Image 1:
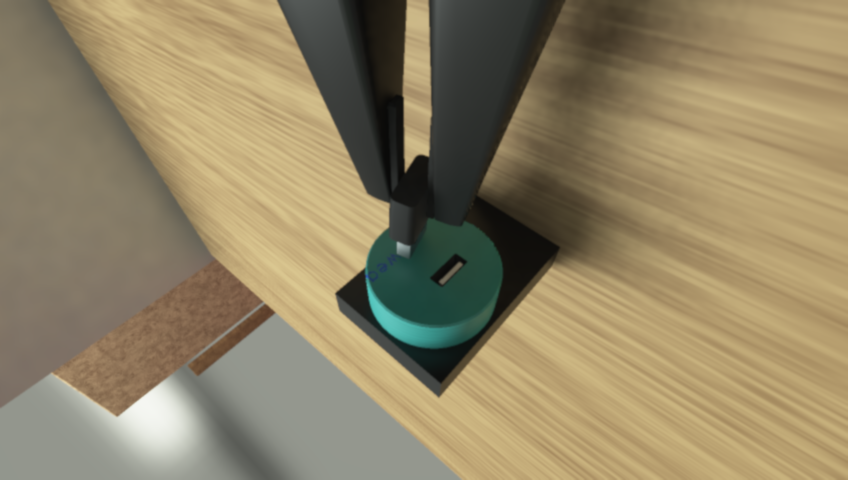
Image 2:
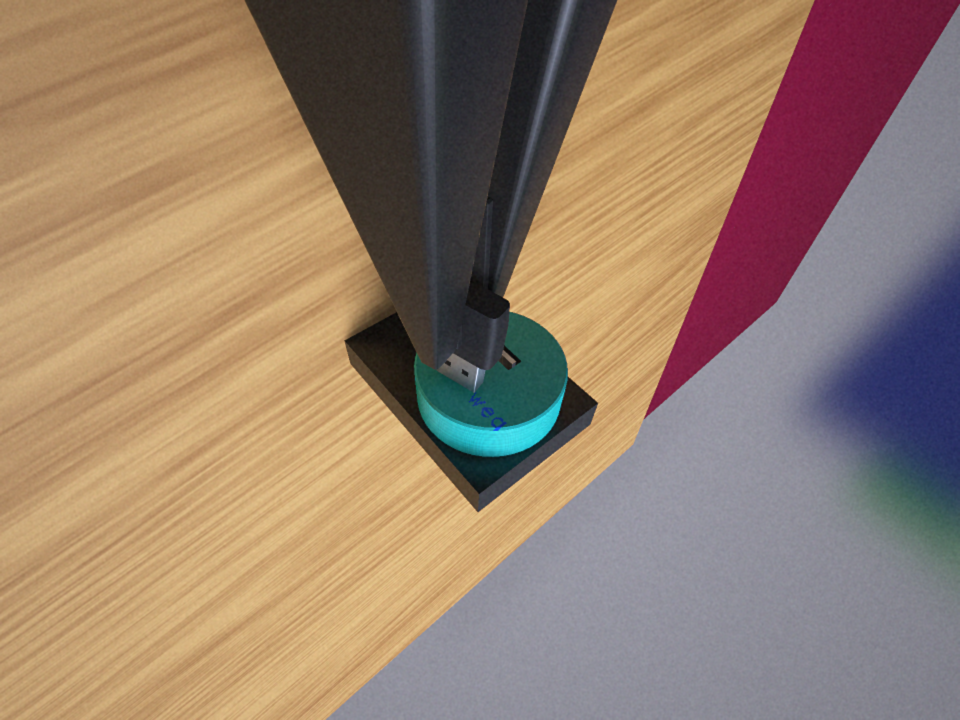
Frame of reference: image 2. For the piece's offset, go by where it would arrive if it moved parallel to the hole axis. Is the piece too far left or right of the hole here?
left

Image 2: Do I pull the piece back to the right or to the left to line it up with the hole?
right

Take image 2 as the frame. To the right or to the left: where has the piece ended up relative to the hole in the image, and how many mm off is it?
To the left, 10 mm

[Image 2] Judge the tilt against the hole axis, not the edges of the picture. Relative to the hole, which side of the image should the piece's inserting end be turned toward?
Right

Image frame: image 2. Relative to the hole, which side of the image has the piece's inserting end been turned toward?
Left

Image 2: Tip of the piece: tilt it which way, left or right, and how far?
4.6° to the right

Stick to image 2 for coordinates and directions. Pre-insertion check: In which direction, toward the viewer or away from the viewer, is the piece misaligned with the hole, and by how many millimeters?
Toward the viewer, 10 mm

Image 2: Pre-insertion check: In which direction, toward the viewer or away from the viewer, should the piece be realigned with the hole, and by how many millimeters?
Away from the viewer, 10 mm

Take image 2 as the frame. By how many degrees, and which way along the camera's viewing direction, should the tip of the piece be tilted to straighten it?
1.9° away from the camera

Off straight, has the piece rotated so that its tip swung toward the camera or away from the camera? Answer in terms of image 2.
Toward the camera

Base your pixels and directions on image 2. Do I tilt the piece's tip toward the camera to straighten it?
No.

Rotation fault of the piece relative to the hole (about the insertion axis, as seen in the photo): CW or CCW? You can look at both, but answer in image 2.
CCW

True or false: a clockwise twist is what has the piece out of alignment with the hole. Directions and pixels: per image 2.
False
